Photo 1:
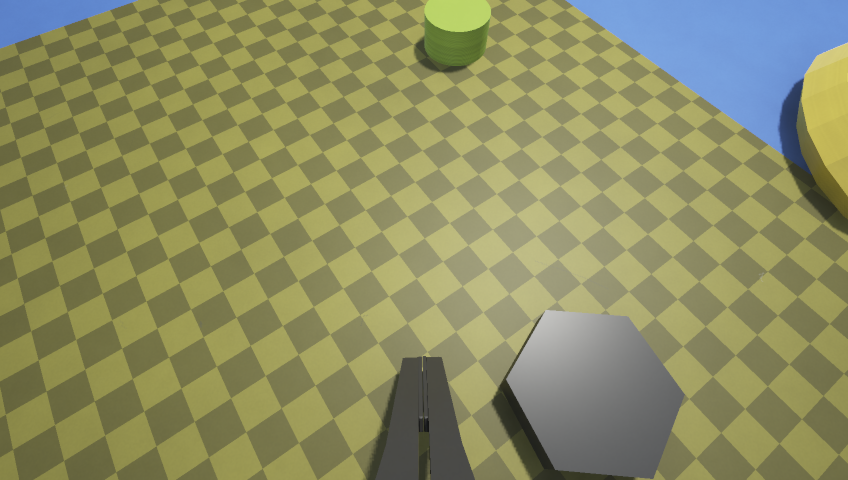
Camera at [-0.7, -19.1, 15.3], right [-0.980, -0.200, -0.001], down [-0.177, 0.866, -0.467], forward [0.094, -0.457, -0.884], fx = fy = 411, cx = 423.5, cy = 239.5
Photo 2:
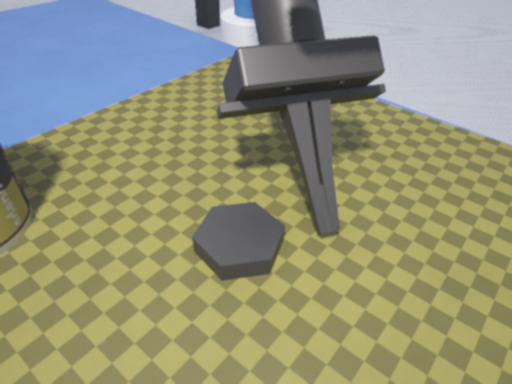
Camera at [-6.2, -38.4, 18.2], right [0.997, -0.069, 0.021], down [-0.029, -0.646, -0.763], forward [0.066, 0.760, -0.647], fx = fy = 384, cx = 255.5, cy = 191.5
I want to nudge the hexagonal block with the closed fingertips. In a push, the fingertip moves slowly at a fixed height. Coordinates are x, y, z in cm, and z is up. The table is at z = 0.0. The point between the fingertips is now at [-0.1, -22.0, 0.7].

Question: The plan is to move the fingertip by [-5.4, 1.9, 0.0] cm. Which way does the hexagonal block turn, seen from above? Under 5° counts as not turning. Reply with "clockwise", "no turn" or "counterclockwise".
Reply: counterclockwise

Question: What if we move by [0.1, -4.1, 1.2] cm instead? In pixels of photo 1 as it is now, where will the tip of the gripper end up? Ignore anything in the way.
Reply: [441, 244]

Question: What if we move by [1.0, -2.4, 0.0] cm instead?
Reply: [409, 292]
